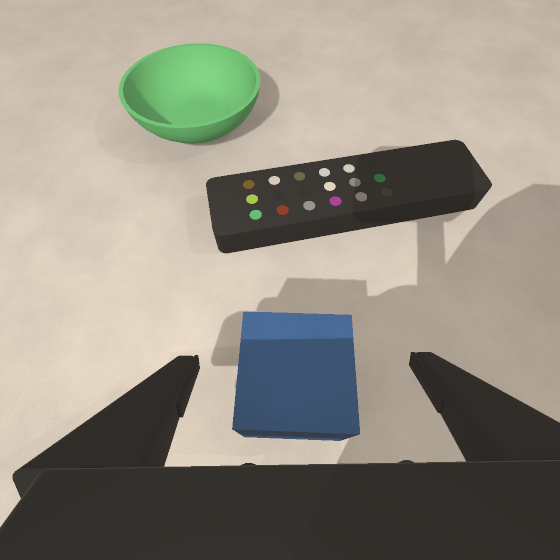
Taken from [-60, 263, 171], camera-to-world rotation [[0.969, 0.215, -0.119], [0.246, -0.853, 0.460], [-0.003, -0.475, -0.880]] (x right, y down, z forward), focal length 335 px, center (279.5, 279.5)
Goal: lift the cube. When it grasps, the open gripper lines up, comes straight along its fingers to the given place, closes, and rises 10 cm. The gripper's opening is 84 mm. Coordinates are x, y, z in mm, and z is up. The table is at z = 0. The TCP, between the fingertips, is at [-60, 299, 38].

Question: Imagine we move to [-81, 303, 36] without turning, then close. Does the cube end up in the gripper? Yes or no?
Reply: Yes

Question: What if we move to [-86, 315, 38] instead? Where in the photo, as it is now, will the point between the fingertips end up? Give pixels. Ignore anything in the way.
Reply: [252, 311]

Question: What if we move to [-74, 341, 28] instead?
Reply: [292, 276]

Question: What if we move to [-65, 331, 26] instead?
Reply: [306, 300]
